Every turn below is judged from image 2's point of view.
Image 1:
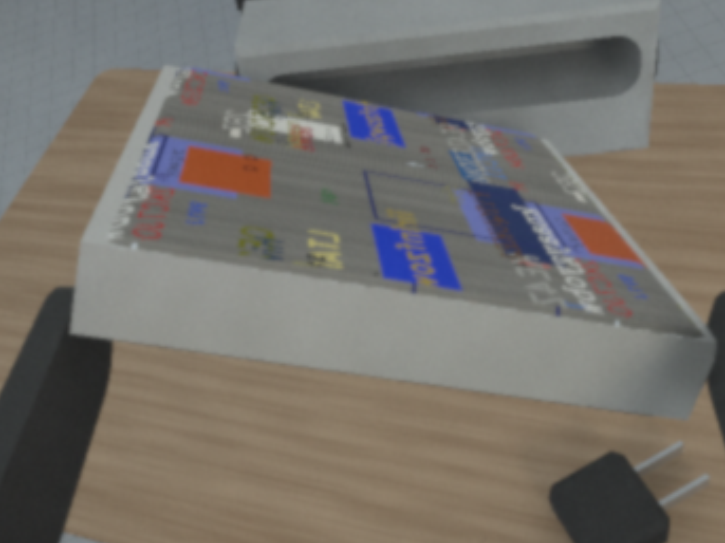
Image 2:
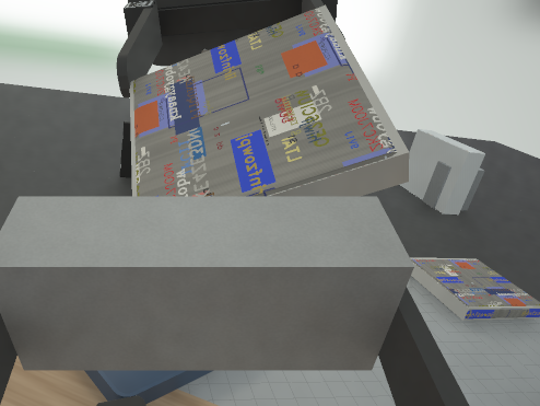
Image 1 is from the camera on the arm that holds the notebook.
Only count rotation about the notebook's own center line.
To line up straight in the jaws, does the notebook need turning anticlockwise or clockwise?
Clockwise
